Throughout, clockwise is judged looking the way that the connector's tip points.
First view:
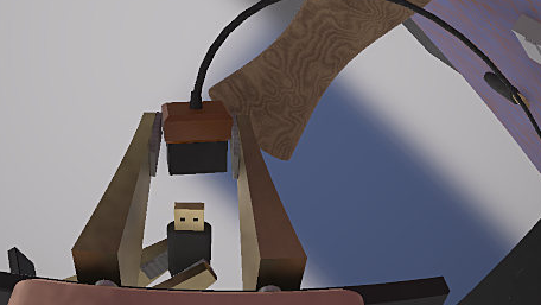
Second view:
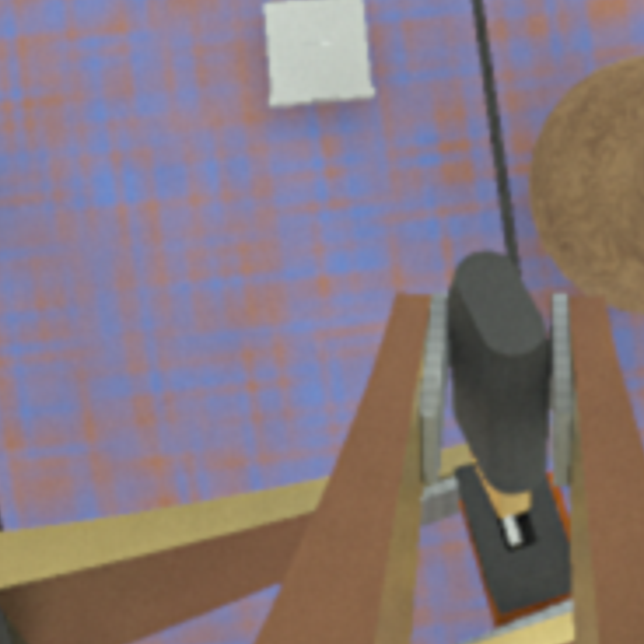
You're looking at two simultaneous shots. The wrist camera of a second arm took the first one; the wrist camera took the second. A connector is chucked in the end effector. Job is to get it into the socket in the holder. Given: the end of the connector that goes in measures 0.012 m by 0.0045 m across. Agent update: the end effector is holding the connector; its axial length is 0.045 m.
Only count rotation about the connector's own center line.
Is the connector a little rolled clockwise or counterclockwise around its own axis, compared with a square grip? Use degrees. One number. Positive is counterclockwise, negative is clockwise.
24
